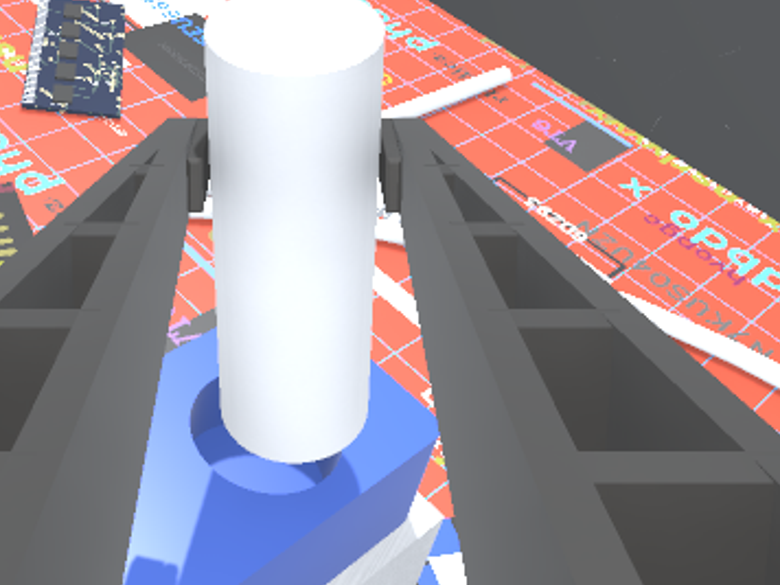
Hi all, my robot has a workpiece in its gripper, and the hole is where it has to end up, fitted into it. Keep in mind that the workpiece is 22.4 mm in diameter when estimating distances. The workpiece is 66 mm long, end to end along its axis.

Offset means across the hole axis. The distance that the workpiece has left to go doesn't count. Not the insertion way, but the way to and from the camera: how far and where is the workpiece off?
3.3 mm too close to the camera
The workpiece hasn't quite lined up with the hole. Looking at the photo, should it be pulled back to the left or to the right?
It should be pulled back to the left.
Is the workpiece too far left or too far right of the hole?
right
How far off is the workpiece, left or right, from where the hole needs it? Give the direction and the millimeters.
3.0 mm right
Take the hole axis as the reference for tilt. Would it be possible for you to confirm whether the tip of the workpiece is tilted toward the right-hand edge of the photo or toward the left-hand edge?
It is tilted toward the right-hand edge.
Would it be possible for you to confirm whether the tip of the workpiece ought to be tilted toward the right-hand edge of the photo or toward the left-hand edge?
It ought to be tilted toward the left-hand edge.
